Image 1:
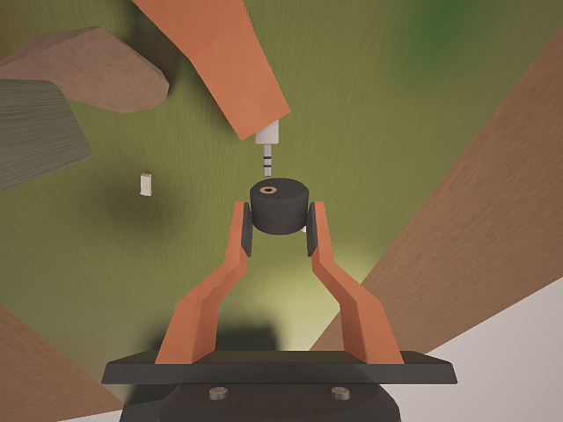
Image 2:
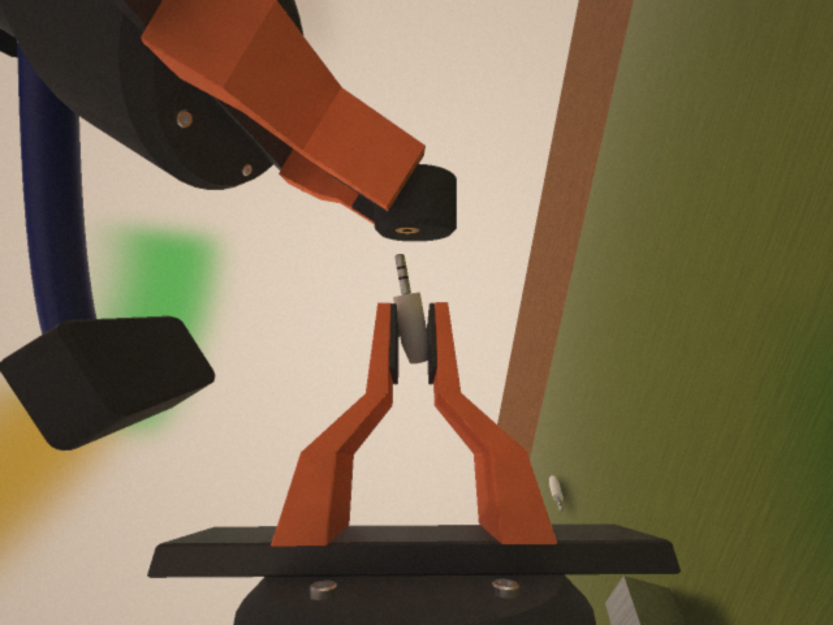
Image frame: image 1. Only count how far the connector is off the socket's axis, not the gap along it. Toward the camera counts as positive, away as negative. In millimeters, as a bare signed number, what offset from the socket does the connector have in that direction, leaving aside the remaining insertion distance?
2.9

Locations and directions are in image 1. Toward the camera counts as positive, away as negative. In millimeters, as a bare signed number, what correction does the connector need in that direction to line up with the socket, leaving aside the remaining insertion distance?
-2.9

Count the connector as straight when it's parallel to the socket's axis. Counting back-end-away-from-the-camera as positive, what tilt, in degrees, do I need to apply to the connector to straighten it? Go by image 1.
-9.8 degrees
